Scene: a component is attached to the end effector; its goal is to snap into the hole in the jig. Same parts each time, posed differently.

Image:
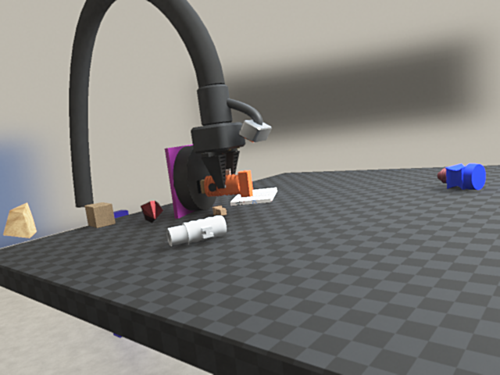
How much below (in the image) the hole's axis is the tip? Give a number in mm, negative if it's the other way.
0.0
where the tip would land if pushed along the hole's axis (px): (198, 187)
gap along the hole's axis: 6.4 mm

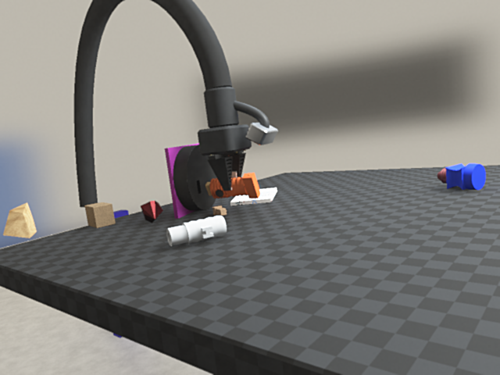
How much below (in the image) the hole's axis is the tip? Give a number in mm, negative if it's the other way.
4.2
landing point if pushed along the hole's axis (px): (200, 189)
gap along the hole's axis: 14.0 mm

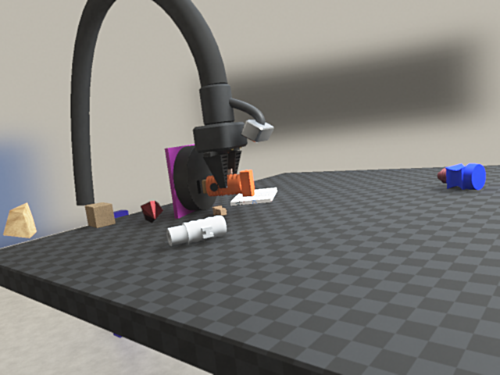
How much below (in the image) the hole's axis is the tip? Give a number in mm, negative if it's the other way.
0.0
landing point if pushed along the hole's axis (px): (198, 187)
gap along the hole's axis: 9.2 mm

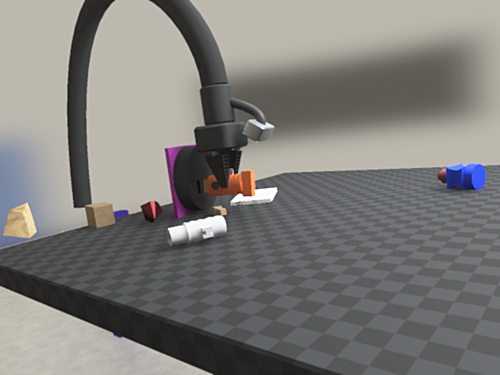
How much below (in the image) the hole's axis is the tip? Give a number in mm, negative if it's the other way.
-0.6
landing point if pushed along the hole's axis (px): (199, 186)
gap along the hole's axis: 10.6 mm

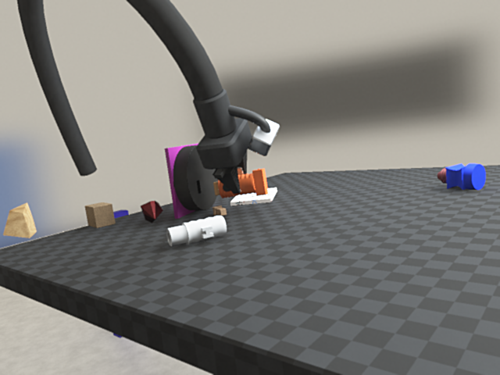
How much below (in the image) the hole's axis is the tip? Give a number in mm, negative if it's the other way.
4.8
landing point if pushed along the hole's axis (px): (199, 189)
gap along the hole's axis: 28.6 mm

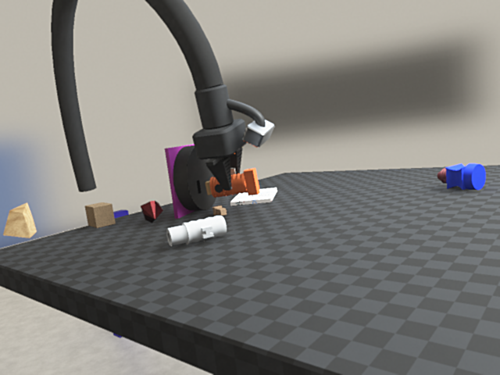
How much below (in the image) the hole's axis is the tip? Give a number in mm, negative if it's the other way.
3.0
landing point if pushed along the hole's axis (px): (199, 188)
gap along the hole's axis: 15.0 mm

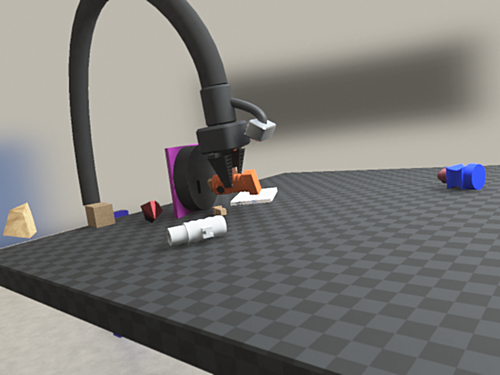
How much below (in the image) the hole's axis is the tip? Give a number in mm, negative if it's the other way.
-1.5
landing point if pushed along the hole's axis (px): (203, 185)
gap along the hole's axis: 13.8 mm
